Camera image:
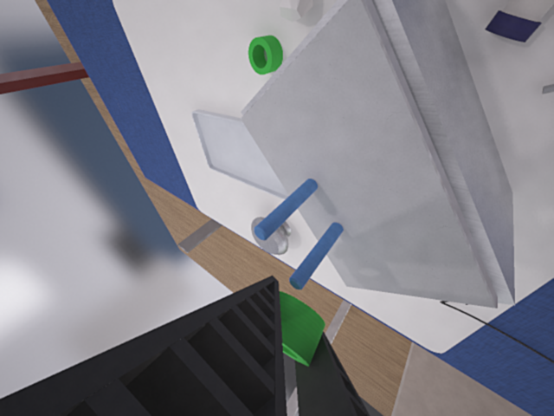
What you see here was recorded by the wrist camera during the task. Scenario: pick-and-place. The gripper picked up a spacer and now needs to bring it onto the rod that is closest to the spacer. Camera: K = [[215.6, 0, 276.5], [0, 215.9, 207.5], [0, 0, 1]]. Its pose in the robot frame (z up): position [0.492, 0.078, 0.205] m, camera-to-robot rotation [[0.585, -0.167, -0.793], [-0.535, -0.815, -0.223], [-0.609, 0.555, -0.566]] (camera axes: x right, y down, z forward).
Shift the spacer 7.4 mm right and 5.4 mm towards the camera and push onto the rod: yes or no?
No. That move goes the wrong way. Swing the spacer's tail end 8° left and 5° towards the camera, pivoting on its leading end. Shift the spacer 7.4 mm left and 5.4 mm towards the camera. Then slide it straight on.
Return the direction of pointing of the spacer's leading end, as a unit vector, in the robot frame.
[-0.01, 0.16, -0.99]
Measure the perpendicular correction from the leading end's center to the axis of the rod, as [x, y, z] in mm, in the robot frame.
[0.0, 9.1, 0.0]
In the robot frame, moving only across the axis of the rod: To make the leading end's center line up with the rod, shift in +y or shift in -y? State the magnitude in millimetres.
+y, 9.1 mm
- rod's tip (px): [294, 285]
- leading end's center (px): [297, 308]
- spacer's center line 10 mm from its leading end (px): [287, 327]
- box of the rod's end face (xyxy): [289, 280, 299, 289]
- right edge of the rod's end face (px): [299, 289]
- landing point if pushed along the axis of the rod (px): [303, 298]
